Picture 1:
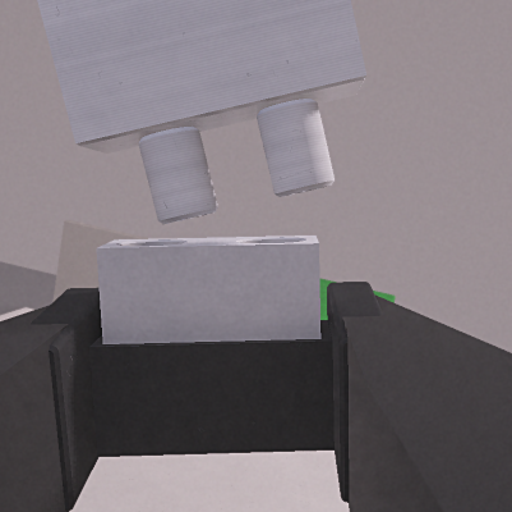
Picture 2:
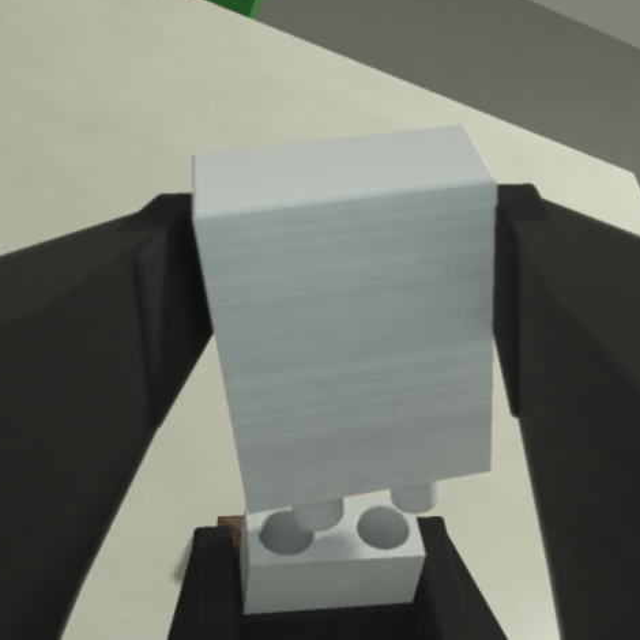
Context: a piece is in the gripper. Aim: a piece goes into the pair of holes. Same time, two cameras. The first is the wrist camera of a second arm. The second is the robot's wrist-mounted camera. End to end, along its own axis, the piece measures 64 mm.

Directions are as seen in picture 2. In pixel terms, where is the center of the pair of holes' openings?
[335, 529]

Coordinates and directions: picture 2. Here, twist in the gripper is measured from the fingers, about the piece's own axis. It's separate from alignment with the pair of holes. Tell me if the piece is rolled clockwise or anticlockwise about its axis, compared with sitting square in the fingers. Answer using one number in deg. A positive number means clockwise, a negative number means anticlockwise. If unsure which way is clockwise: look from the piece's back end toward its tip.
-11

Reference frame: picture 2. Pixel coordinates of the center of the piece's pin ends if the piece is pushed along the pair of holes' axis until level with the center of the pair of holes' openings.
[363, 524]

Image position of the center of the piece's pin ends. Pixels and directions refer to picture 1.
[247, 204]

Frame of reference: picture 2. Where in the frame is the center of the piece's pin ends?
[367, 505]

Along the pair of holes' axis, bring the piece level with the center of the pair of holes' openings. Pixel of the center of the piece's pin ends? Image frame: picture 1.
[248, 240]

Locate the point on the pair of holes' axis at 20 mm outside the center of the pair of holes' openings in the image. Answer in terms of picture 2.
[352, 445]

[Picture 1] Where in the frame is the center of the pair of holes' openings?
[212, 241]

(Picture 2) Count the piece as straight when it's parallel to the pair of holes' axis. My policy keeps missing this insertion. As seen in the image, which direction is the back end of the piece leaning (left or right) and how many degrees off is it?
Left, 12 degrees

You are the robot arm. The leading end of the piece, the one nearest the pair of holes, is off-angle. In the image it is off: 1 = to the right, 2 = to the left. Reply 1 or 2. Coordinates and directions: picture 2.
1

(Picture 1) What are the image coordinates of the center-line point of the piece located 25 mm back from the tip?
[202, 19]

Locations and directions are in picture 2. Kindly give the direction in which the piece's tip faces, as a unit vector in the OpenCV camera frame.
[0.02, 0.83, 0.56]

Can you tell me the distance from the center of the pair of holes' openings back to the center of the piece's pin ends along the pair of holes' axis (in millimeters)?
4.8 mm

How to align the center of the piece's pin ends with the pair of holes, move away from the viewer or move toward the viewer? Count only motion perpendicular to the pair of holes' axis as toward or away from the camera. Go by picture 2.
Toward

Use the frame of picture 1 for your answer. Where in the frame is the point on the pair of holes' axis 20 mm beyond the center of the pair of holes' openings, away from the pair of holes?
[205, 90]
